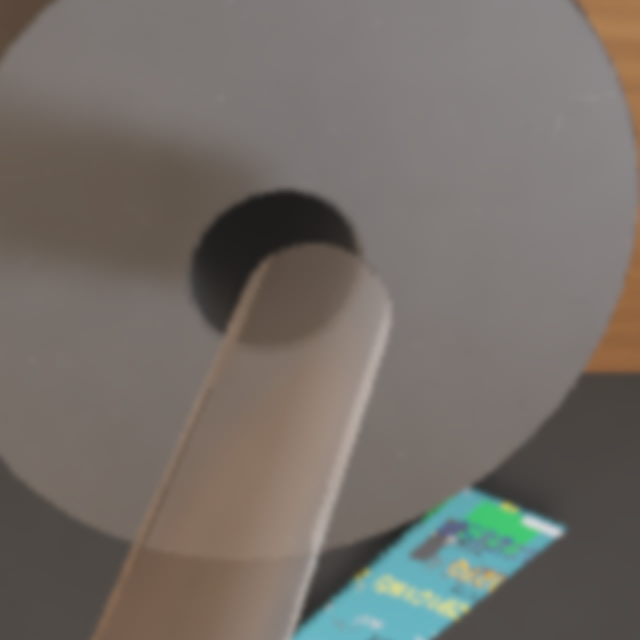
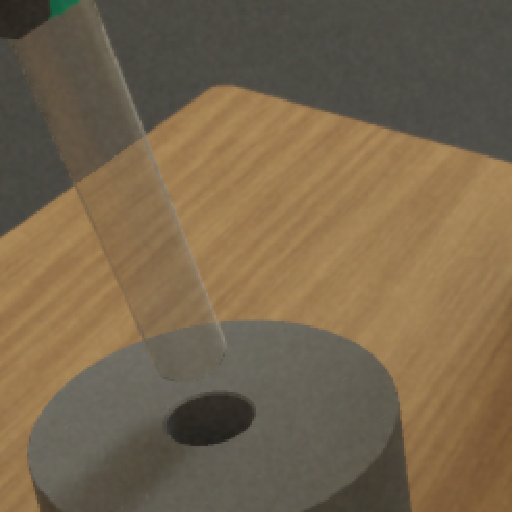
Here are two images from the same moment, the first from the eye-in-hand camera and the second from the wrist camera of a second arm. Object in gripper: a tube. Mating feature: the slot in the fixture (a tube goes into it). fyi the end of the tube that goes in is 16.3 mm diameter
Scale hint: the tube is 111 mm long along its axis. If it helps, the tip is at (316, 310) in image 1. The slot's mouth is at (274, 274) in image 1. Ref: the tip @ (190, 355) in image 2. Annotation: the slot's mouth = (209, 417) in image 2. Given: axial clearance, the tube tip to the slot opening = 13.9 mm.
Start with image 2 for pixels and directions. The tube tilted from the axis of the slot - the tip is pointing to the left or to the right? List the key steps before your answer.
Tip at (190, 355)
50 mm back along its center line: (123, 192)
If it were straight, that would be at (152, 148)
The difference has a component of 35.9 px to the left
At about 5.04 px/mm, that's 35.9 / 5.04 = 7.1 mm
Its back end leans asin(7.1 / 50) = 8° that way, so its tip points to the right
So: right
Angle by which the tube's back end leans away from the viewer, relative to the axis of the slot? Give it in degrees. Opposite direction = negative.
-16
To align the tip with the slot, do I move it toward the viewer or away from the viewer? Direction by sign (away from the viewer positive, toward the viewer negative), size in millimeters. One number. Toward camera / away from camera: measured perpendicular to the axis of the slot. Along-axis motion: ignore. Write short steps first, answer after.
Image 2: tip at (190, 355), slot at (209, 417)
Image 1: tip at (316, 310), slot at (274, 274)
Let g be the gap along the axis, d the offset away from image 2's camera, and s the offset to the right in image 2
s ≈ -1.5 mm
In image 2 it looks 13.8 mm out along the axis: 0.83 g + 0.55 d = 13.8
In image 1 it looks 3.6 mm across the axis (right is positive): 0.98 d + 0.2 s = 3.6
Solving: g = 14.0 mm, d = 4.0 mm
So: -4.0
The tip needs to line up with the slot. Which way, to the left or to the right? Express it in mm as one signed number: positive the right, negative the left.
1.5
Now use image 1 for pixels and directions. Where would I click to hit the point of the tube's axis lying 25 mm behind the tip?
(270, 435)
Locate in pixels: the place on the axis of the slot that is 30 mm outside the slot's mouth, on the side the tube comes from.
(305, 418)
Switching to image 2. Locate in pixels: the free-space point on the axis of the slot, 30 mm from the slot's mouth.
(187, 299)
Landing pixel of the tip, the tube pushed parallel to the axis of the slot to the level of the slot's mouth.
(200, 408)
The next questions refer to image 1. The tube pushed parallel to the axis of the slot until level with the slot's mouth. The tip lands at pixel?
(302, 247)
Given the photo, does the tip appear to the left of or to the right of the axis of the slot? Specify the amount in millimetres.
3.7 mm right
